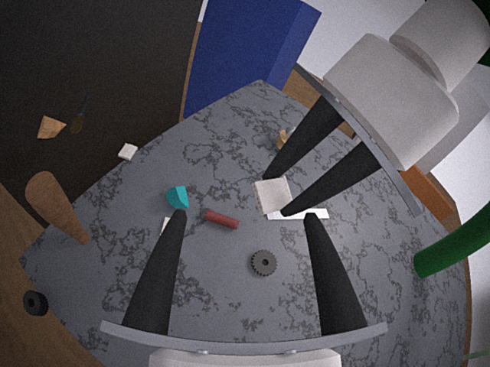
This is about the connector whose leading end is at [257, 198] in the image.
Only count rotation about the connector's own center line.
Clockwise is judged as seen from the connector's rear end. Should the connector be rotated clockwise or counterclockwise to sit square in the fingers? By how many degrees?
Clockwise, 18°
